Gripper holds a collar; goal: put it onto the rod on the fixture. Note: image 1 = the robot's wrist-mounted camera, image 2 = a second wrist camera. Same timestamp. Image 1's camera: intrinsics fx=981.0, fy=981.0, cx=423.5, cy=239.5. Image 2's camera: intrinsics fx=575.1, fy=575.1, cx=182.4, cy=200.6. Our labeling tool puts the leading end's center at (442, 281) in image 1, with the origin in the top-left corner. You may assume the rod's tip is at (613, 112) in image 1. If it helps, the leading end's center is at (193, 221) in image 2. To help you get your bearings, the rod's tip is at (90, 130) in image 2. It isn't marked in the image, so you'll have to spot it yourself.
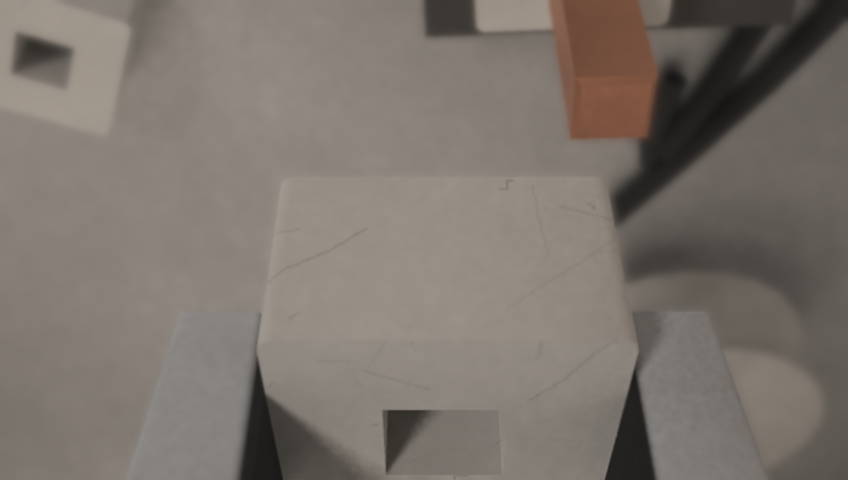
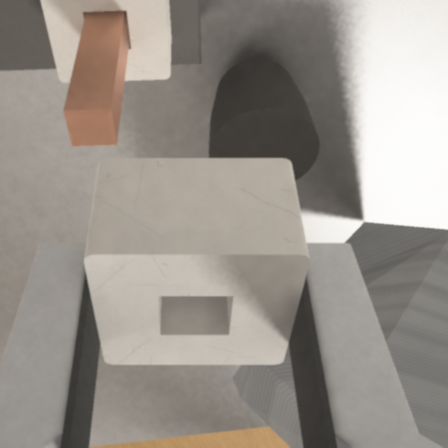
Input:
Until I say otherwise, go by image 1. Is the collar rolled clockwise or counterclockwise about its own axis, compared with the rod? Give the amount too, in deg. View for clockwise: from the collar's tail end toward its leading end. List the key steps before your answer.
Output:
Across its leading end, its midline runs from (295, 281) to (589, 281)
Matched to the rod, that would run from (295, 285) to (589, 277)
So it's rolled about 2° clockwise
=> Clockwise, 2°

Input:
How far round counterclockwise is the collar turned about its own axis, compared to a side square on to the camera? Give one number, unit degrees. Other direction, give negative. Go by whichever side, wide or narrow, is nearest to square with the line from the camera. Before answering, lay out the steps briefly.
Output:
Across its leading end, its midline runs from (295, 281) to (589, 281)
Square to the camera, that would run from (295, 283) to (589, 279)
So it's rolled about 1° clockwise
=> -1

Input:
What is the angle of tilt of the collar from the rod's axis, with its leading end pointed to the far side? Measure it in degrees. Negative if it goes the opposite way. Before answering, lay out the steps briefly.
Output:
If it were straight, the collar would be seen about 49° from end-on
It's seen about 49° from end-on
Its tail end leans 49 - 49 = 0°
=> 0
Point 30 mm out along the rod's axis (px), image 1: (665, 359)
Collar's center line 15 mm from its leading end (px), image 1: (444, 435)
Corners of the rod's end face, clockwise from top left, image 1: (581, 86), (652, 84), (643, 137), (576, 139)
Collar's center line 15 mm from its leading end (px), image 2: (195, 311)
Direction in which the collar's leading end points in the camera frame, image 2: [0.00, -0.73, 0.69]
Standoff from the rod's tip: 21.2 mm
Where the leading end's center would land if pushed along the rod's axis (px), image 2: (191, 126)
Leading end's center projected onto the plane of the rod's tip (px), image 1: (439, 119)
